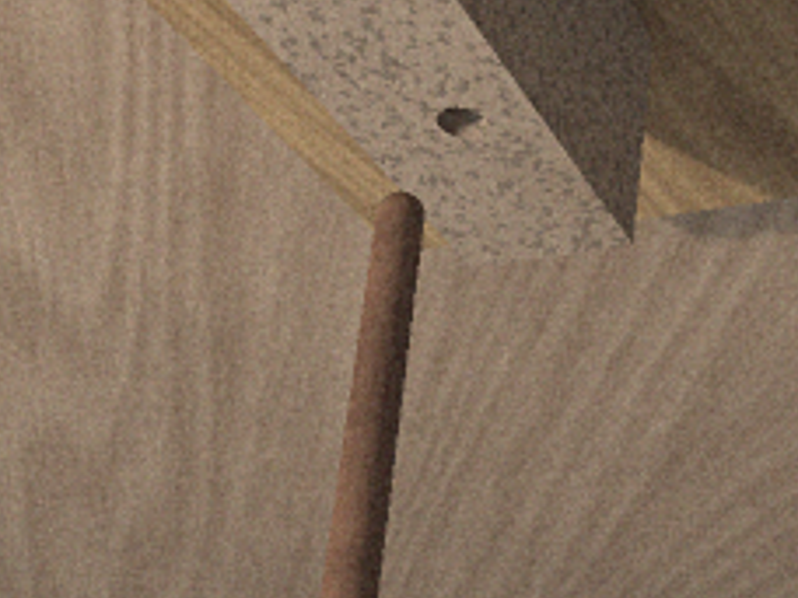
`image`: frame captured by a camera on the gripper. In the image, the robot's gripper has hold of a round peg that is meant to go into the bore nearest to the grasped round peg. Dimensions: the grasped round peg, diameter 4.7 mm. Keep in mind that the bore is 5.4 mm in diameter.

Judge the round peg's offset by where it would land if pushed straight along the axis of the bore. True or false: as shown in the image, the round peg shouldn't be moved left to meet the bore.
True
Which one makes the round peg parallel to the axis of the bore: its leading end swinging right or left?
Right
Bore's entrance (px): [462, 123]
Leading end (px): [403, 195]
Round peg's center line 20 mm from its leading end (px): [377, 384]
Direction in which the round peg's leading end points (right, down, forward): [0.00, -0.83, 0.55]
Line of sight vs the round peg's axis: 60°
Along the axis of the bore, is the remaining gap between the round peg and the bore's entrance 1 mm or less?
No
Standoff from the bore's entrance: 9.9 mm
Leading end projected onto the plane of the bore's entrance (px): [421, 114]
